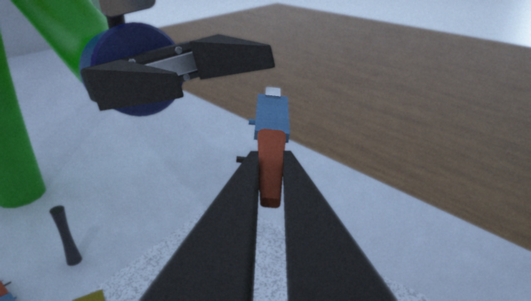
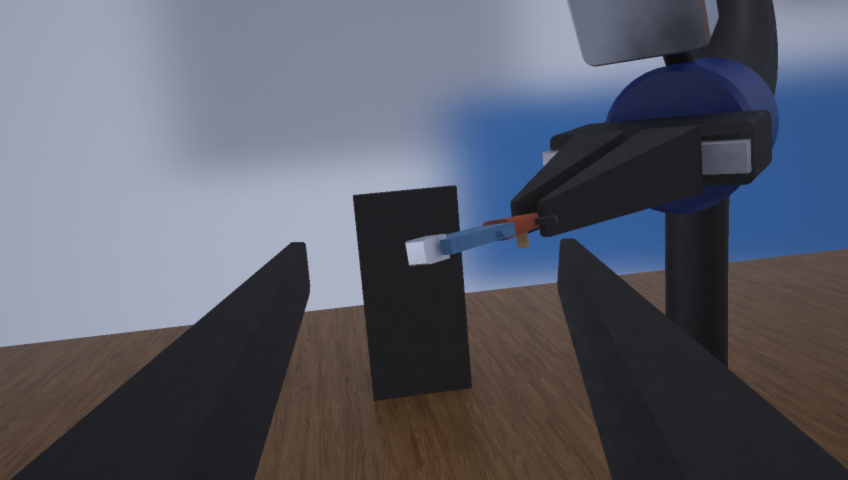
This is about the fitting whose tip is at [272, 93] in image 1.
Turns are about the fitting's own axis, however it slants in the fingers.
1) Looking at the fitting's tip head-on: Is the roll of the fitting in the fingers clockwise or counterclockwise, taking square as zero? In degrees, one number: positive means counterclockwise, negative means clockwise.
7
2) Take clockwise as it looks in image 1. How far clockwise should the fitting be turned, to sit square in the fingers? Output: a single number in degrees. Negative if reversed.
-7
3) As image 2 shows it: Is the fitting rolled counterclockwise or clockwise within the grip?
Counterclockwise
